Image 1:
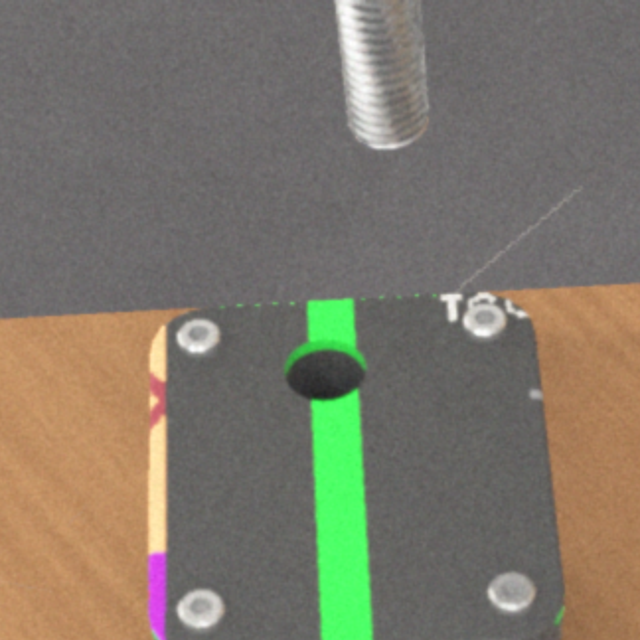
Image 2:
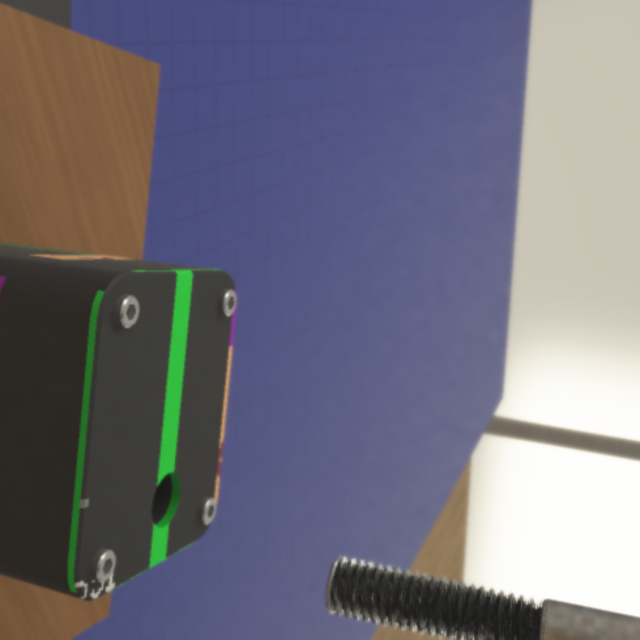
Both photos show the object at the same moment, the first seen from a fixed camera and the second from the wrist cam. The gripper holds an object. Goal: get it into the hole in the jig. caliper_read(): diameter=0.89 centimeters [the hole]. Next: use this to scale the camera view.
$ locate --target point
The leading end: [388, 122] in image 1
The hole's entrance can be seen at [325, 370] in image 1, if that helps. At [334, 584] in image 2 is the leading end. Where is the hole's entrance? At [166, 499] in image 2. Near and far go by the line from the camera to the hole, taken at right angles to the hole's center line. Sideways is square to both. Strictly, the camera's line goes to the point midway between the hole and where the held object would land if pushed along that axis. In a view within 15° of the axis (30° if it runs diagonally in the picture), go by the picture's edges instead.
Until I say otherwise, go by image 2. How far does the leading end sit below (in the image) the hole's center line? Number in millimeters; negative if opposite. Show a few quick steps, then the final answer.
Leading end at [334, 584], hole at [166, 499]
Gap along the axis ≈ 32.0 mm
Pushed straight in, it lands at [138, 532]
Its miss has a component of 38.8 px toward the bottom of the picture
Scale that way ≈ 6.66 px/mm
Offset = 38.8 / 6.66 = 5.8 mm
Final answer: +5.8
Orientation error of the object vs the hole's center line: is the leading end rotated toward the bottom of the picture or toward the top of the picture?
Down
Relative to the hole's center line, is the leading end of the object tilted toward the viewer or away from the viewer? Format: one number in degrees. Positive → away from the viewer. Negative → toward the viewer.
-2
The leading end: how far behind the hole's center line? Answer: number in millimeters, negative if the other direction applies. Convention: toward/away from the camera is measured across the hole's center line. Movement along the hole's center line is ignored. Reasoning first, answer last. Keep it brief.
Image 2: leading end at [334, 584], hole at [166, 499]
Image 1: leading end at [388, 122], hole at [325, 370]
Let g be the gap along the axis, d the offset away from image 2's camera, and s the offset downward in image 2
s ≈ 5.8 mm
In image 2 it looks 25.5 mm out along the axis: 0.89 g + 0.46 d - 0.01 s = 25.5
In image 1 it looks 7.9 mm across the axis (right is positive): -0.93 d + 0.38 s = 7.9
Solving: g = 31.9 mm, d = -6.1 mm
Final answer: -6.1
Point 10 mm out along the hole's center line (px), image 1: [320, 306]
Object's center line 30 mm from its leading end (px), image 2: [556, 631]
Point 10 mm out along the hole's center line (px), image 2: [221, 513]
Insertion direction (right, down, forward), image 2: [-0.92, -0.11, 0.39]
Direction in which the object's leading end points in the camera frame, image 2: [-0.93, -0.08, 0.35]
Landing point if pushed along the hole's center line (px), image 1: [395, 343]
